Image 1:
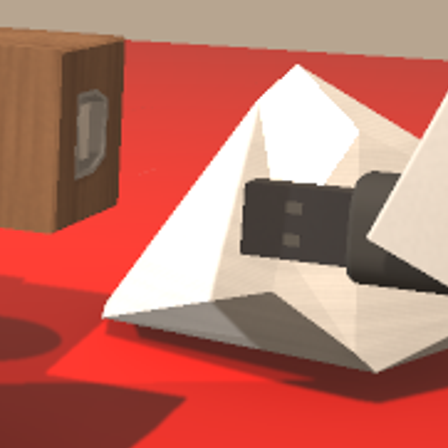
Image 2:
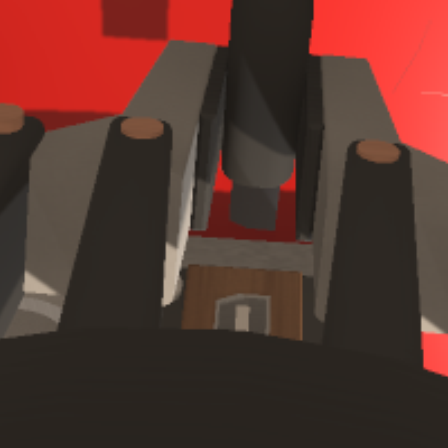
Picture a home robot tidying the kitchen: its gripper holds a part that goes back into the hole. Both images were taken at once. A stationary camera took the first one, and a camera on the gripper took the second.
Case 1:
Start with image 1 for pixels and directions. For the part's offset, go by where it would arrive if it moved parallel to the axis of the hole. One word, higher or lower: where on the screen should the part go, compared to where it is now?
higher

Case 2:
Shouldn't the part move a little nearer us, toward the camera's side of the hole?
Yes

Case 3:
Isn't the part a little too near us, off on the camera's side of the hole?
No
